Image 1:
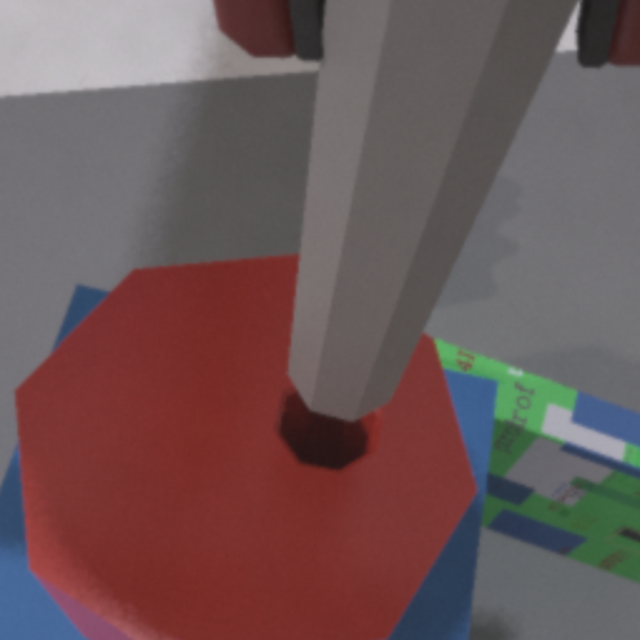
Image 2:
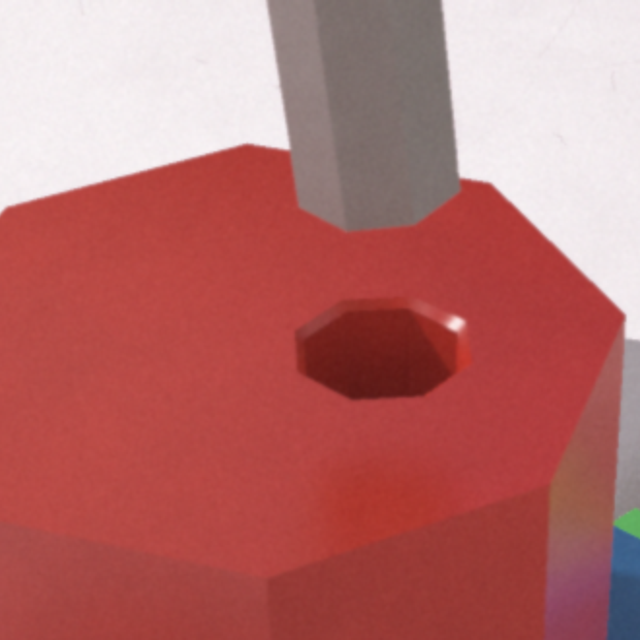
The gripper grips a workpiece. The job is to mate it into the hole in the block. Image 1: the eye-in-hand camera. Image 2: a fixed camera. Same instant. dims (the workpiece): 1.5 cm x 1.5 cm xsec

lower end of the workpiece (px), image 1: (344, 367)
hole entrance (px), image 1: (329, 421)
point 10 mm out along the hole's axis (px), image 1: (336, 395)
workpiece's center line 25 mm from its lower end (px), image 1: (365, 292)
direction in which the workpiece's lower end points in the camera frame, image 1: [-0.16, 0.28, 0.95]
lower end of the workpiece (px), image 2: (378, 179)
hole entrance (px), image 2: (382, 346)
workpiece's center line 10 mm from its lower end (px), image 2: (367, 89)
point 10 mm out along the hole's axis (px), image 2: (380, 261)
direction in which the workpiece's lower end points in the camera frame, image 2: [0.11, 0.71, 0.70]
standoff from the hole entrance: 19 mm
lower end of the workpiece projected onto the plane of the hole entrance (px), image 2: (382, 347)
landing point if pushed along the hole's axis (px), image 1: (329, 421)

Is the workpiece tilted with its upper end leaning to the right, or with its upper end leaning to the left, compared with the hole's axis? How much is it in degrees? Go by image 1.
0.0 degrees

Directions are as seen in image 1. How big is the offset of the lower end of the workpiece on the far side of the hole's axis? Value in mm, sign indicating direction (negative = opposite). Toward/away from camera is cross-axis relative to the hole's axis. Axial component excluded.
0

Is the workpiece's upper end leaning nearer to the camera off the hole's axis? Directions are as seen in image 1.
yes

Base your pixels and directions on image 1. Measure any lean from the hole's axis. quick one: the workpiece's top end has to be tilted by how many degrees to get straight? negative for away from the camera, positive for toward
-7.2°

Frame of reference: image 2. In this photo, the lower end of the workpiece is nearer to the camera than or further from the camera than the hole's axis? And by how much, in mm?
0 mm
